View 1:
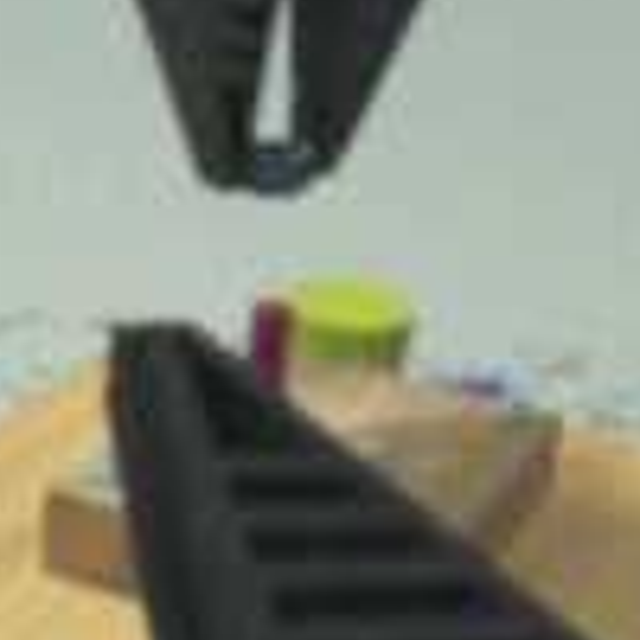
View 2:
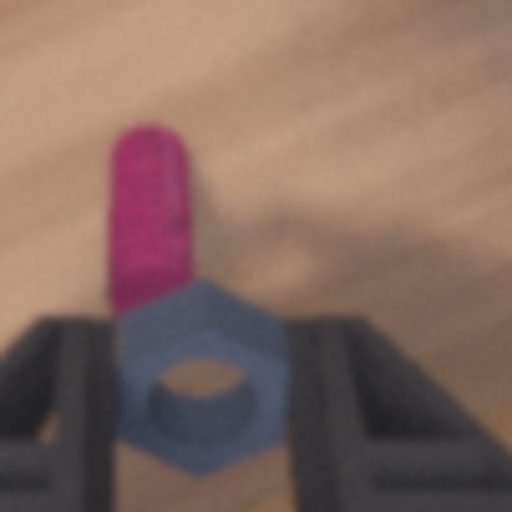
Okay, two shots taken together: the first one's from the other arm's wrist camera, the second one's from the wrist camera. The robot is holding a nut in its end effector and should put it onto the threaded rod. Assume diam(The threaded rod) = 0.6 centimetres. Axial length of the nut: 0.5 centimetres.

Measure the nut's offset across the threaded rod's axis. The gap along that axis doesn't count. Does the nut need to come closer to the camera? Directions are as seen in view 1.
Yes.

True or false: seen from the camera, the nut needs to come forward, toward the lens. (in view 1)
True

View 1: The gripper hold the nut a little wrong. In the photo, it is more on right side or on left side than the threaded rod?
Left side

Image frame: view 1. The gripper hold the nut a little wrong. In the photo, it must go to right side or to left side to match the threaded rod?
Right side

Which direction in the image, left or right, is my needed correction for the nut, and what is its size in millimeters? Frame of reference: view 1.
Right, 1.8 mm
